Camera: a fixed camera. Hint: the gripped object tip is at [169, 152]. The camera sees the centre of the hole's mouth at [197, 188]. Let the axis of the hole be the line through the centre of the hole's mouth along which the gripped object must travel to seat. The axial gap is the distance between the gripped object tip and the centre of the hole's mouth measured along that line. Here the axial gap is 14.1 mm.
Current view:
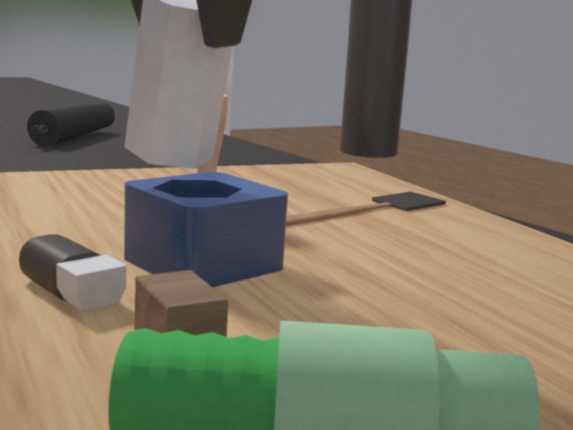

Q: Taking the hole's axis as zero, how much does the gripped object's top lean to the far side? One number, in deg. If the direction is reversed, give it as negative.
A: -9.2
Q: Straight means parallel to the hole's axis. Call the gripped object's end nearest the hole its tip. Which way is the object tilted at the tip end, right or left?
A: Left
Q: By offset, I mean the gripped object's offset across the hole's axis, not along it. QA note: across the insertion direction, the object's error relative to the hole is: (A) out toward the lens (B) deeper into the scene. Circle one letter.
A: B
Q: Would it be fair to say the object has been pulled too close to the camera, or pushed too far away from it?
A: pushed
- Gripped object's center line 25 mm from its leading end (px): [177, 98]
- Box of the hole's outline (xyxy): [154, 179, 240, 197]
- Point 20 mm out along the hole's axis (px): [199, 143]
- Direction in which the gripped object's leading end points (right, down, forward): [-0.20, 0.90, 0.38]
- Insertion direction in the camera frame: [-0.06, 0.97, 0.25]
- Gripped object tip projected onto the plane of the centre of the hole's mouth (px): [168, 183]
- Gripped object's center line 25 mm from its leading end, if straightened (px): [170, 95]
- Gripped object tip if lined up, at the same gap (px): [198, 156]
